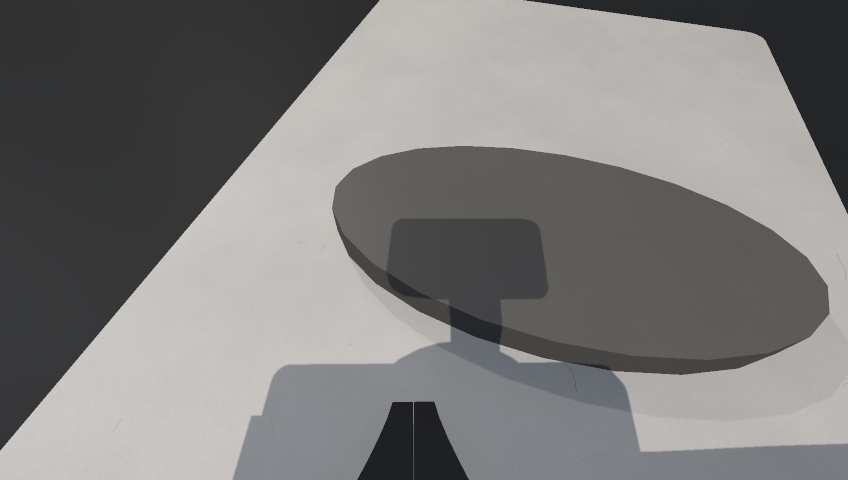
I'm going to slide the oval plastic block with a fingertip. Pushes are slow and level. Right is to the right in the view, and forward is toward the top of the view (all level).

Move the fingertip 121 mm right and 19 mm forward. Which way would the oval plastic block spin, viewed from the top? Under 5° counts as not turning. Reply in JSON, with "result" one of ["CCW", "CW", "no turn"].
{"result": "no turn"}
